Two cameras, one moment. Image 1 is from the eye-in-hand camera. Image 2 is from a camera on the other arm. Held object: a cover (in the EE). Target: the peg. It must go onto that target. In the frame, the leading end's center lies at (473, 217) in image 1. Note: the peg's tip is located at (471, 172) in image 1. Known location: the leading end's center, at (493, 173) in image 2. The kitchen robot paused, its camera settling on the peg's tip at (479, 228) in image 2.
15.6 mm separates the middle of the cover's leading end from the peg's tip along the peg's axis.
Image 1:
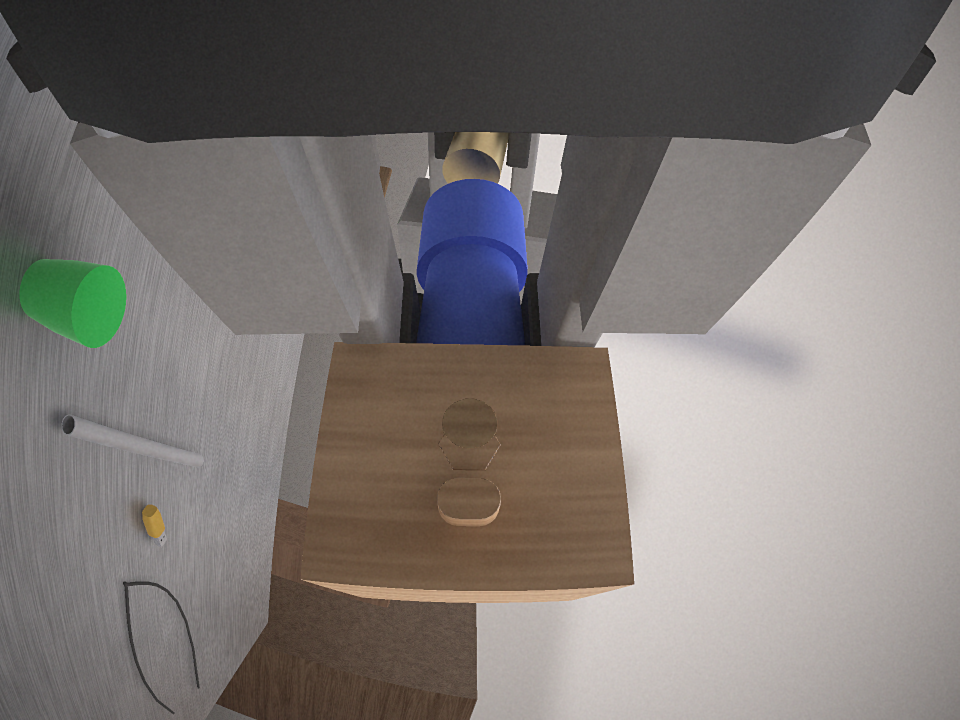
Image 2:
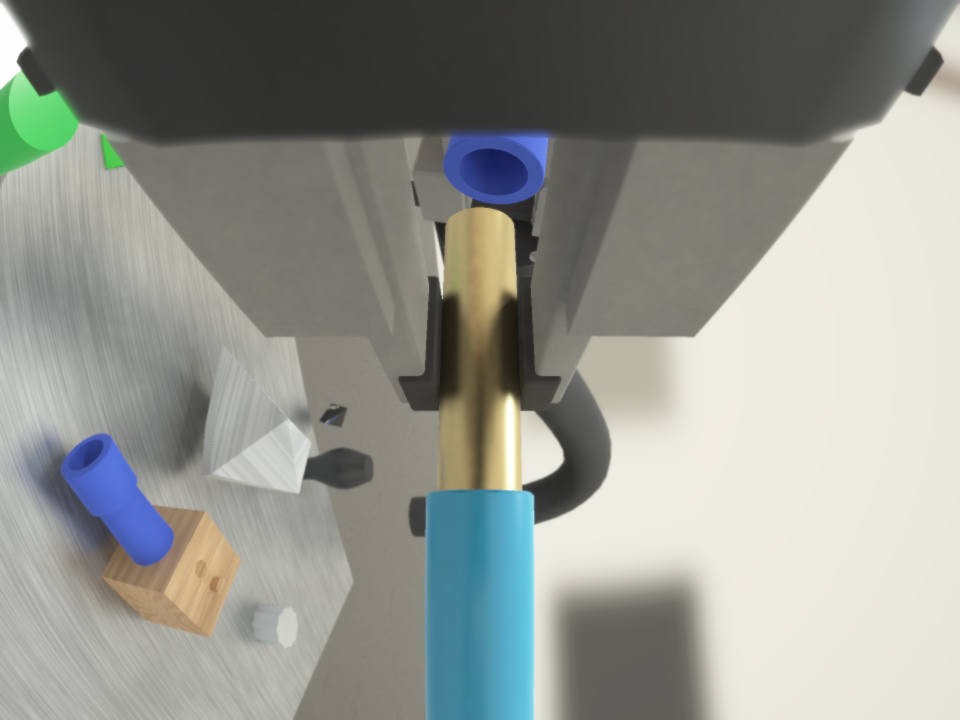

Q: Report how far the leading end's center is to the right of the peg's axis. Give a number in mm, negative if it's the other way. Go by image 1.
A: 3.6
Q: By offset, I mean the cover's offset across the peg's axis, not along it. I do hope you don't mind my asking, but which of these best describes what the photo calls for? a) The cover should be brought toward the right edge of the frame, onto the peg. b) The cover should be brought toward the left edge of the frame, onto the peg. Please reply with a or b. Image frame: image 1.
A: b
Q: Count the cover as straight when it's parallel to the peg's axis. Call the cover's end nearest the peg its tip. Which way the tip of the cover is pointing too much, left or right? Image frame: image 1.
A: It points too much to the left.
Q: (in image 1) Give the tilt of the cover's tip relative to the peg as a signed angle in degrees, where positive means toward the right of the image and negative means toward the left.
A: -9°
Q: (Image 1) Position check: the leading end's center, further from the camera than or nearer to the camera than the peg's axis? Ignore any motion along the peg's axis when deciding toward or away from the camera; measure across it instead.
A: further
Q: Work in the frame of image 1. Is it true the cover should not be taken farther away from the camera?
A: Yes
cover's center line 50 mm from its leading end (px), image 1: (469, 396)
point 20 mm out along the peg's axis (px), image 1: (457, 220)
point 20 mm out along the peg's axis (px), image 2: (479, 166)
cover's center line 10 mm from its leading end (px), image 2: (498, 145)
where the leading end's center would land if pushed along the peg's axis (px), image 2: (494, 222)
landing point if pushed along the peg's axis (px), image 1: (482, 180)
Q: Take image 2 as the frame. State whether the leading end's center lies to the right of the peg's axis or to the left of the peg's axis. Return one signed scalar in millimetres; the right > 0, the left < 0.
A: 3.3
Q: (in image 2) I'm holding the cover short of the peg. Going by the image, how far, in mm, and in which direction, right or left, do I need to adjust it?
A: 3.3 mm, left
